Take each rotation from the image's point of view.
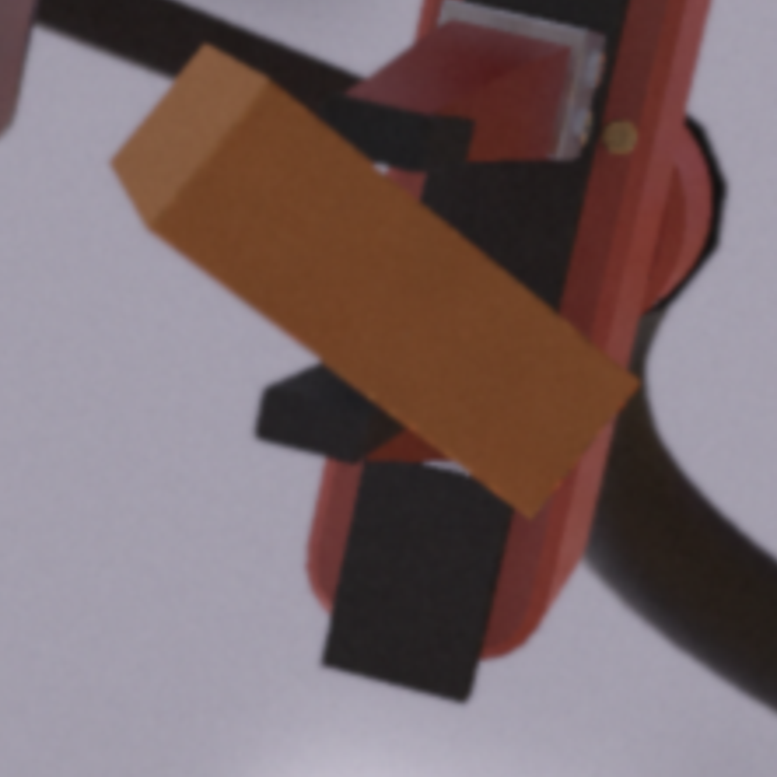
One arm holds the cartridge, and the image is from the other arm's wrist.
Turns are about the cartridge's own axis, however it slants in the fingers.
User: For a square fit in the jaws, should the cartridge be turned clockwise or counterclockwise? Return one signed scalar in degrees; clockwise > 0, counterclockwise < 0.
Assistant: -27
